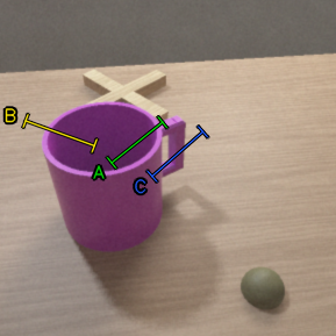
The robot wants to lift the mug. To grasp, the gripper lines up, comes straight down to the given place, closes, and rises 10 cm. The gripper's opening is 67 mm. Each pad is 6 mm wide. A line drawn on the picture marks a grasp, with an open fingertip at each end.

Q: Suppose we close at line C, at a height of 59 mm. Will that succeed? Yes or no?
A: No
